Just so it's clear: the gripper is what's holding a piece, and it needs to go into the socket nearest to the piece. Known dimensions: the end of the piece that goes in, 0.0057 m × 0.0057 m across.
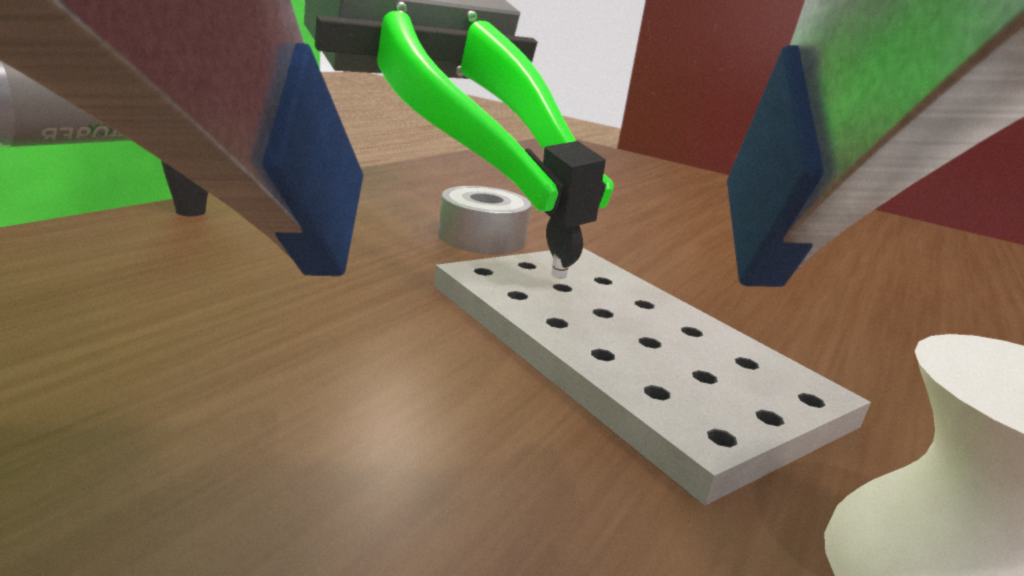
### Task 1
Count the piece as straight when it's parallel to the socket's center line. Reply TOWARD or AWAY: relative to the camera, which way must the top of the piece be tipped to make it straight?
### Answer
AWAY
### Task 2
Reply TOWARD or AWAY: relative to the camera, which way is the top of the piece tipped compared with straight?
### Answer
TOWARD
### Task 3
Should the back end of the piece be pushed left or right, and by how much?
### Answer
Right, 2°
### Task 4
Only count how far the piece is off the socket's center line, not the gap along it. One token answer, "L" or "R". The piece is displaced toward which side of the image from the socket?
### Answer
L
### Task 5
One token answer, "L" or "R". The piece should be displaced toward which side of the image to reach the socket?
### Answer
R
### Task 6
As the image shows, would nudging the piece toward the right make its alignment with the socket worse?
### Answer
No
